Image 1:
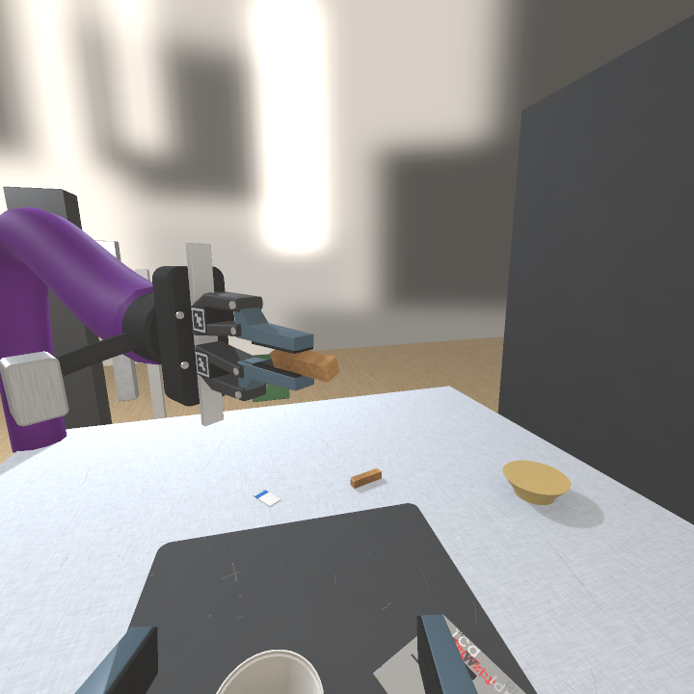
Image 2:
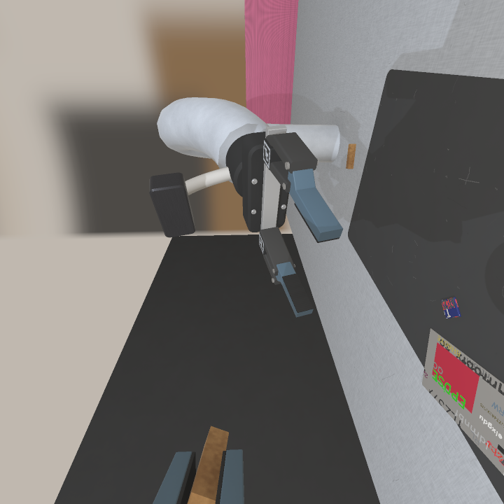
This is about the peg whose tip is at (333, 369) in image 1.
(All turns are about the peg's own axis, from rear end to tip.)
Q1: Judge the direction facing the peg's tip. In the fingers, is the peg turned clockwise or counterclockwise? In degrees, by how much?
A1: 20° counterclockwise

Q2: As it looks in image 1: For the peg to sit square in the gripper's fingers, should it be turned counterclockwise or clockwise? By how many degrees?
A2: 20° clockwise
